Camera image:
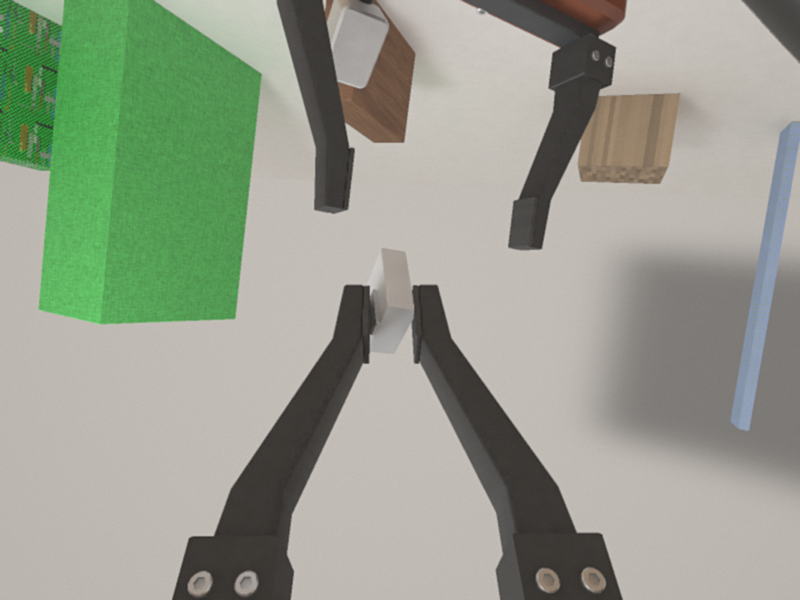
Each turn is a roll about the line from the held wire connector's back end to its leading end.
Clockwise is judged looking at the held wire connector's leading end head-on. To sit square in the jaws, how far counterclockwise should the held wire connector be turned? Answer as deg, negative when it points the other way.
-16.9
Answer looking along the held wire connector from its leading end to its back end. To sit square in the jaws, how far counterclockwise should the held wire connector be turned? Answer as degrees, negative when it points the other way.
-16.9
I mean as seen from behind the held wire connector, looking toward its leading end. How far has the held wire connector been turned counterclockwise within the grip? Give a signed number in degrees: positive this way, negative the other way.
-16.9
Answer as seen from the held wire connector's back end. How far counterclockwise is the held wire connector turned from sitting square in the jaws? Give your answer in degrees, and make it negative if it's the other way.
-16.9
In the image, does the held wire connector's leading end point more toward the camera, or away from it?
Away
